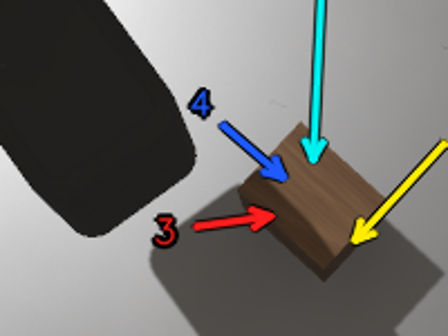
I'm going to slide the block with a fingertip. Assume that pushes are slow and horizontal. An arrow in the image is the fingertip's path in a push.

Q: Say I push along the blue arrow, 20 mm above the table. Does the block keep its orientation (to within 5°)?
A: Yes
